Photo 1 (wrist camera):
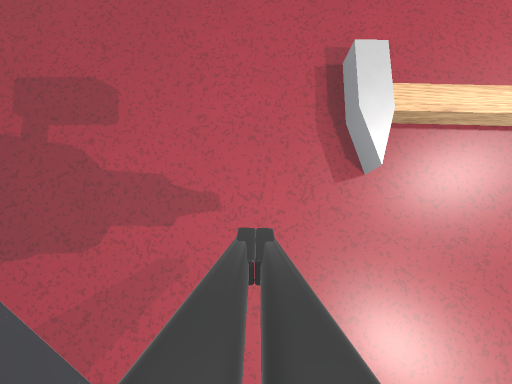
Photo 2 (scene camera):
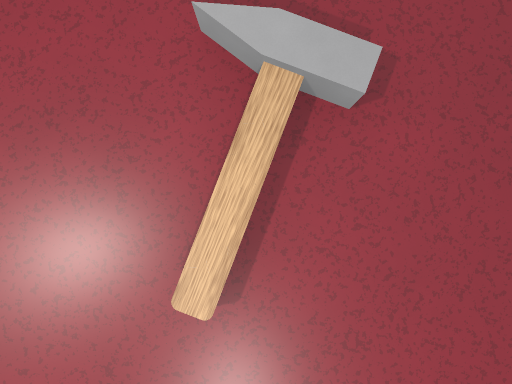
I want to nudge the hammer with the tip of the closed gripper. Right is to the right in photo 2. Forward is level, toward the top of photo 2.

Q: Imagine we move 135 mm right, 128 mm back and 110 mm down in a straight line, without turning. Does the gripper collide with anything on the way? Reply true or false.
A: true
